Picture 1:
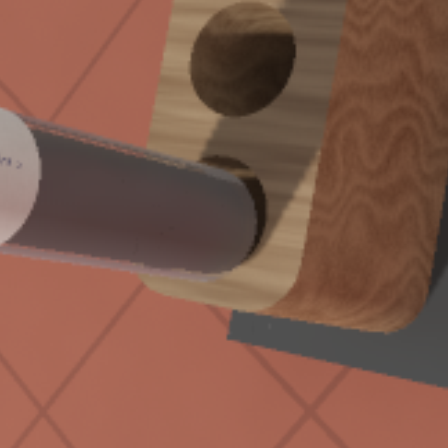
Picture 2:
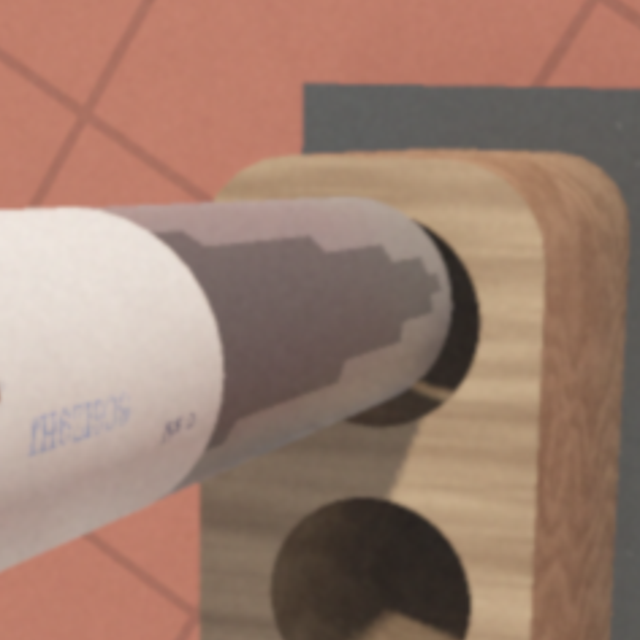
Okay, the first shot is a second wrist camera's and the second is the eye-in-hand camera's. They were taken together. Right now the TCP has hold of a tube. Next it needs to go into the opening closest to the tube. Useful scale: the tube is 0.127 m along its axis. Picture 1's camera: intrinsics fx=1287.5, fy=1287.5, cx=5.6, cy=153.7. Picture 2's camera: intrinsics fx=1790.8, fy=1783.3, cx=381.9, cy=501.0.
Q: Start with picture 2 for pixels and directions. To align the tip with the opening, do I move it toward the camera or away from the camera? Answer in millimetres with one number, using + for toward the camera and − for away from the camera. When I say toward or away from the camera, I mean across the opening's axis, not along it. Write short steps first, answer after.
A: Picture 2: tip at [352, 301], opening at [375, 320]
Picture 1: tip at [208, 224], opening at [213, 214]
Let g be the gap along the axis, d the offset away from picture 2's camera, and s the offset downward in picture 2
s ≈ -2.5 mm
In picture 2 it looks 1.5 mm out along the axis: 0.29 g + 0.96 d + 0.02 s = 1.5
In picture 1 it looks 0.4 mm out along the axis: 0.52 g - 0.77 d + 0.38 s = 0.4
Solving: g = 3.4 mm, d = 0.6 mm
Final answer: 0.6
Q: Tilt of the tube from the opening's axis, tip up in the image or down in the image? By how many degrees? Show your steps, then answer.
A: Tip at [352, 301]
50 mm back along its center line: [153, 348]
If it were straight, that would be at [154, 363]
The difference has a component of 15.0 px up in the image
At about 13.77 px/mm, that's 15.0 / 13.77 = 1.1 mm
Its tail end leans asin(1.1 / 50) = 1° that way, so its tip points down in the image
Final answer: down, 1°
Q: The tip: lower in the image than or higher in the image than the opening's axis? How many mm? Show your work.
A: Tip at [352, 301], opening at [375, 320]
Gap along the axis ≈ 3.4 mm
Pushed straight in, it lands at [362, 298]
Its miss has a component of 25.1 px up in the image
Scale that way ≈ 9.91 px/mm
Offset = 25.1 / 9.91 = 2.5 mm
Final answer: higher, 2.5 mm
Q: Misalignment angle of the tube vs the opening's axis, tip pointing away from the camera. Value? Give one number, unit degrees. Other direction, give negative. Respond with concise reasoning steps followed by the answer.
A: If it were straight, the tube would be seen about 18° from end-on
It's seen about 17° from end-on
Its tail end leans 18 - 17 = 1° toward the camera, so its tip points away from the camera
Final answer: 1
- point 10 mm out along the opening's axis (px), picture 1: [184, 206]
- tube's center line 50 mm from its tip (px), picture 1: [38, 189]
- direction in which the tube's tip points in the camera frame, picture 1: [0.63, 0.15, 0.76]
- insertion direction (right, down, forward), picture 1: [0.63, 0.17, 0.76]
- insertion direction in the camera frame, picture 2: [0.27, -0.20, 0.94]
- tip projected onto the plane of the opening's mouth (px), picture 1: [217, 227]
